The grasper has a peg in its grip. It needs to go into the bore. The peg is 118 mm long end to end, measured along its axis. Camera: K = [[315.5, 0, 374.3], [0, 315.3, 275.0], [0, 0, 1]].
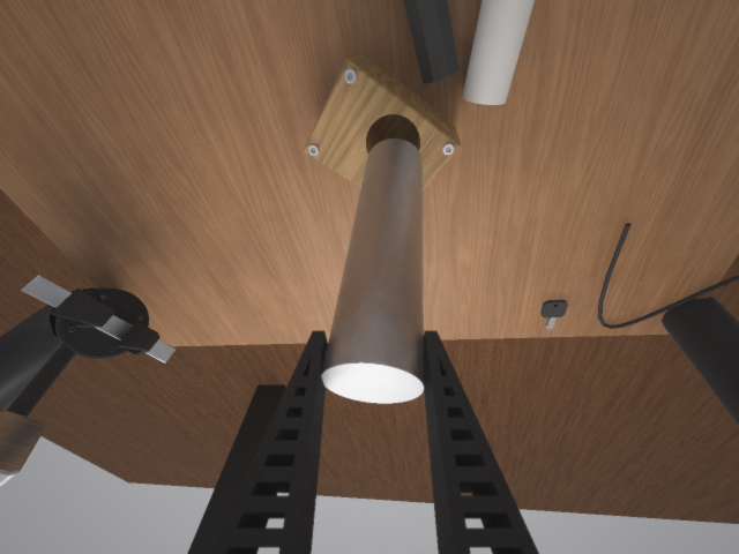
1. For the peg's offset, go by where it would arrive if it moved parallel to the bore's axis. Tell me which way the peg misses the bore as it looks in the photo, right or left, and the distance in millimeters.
Right, 2.7 millimeters
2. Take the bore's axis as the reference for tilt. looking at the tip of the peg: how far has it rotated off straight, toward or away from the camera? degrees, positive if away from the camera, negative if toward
-9.5°
